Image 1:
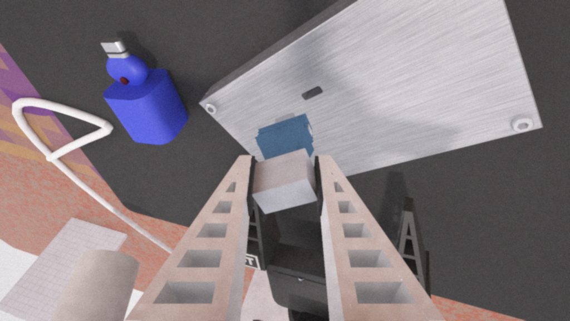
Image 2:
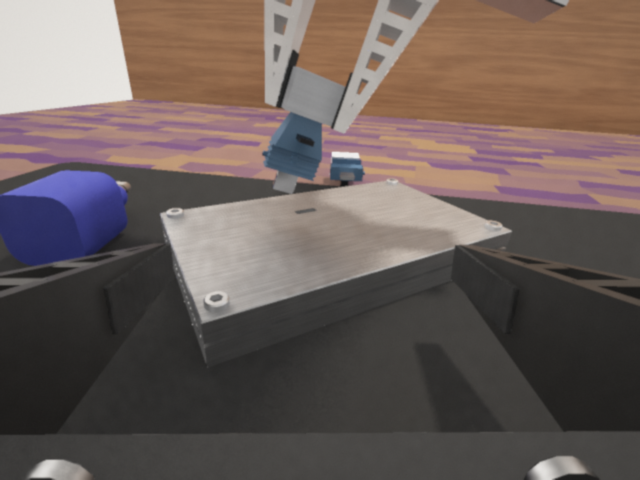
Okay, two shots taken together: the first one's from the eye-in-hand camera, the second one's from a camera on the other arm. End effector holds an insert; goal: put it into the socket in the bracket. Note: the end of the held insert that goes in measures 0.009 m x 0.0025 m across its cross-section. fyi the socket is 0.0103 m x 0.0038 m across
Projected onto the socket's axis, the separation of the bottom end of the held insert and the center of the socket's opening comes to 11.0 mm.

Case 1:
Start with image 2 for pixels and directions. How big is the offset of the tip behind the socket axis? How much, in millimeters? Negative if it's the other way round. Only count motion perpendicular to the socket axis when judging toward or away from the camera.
-4.7

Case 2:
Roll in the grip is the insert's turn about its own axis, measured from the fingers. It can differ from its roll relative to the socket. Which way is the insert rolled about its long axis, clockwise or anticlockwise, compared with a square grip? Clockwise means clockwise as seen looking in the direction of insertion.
Anticlockwise

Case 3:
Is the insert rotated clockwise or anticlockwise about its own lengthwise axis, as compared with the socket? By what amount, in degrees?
16 degrees clockwise

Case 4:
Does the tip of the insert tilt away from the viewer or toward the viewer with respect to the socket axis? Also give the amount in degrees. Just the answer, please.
3 degrees toward

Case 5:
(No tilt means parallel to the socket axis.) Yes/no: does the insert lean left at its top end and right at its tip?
no

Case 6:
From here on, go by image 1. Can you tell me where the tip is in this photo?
[285, 117]

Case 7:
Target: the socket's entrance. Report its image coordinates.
[311, 93]

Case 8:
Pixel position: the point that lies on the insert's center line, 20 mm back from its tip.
[285, 146]

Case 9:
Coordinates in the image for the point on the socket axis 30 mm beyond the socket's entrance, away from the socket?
[293, 140]

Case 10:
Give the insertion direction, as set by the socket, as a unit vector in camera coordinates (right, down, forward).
[0.28, -0.73, 0.63]

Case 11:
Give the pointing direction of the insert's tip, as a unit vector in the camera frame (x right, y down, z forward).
[0.00, -0.67, 0.74]

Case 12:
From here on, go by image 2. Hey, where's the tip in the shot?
[282, 190]

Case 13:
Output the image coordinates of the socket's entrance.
[305, 211]

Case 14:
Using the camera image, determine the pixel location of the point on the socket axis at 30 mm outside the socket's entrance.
[307, 143]

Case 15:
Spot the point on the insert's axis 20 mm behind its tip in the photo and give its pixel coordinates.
[297, 144]

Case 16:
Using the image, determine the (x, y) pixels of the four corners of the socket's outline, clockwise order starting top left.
[293, 211], [313, 207], [317, 210], [297, 214]

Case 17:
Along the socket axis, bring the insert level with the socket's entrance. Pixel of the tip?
[282, 214]

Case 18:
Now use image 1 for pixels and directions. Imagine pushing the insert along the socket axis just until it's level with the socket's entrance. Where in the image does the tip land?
[291, 102]

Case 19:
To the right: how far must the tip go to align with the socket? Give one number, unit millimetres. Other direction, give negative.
+6.8

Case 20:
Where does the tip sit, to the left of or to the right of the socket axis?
Left
